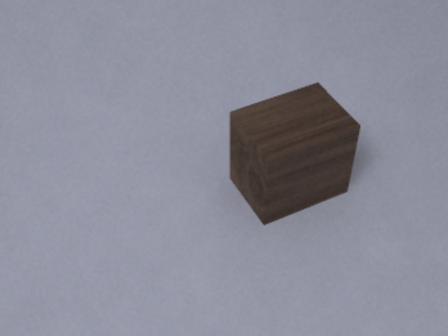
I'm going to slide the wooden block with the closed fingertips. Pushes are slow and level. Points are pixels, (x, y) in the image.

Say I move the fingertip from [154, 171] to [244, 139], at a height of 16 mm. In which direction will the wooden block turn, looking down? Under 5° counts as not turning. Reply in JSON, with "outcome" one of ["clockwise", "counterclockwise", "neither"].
{"outcome": "clockwise"}

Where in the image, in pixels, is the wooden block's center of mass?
[291, 153]

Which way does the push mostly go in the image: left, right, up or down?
right
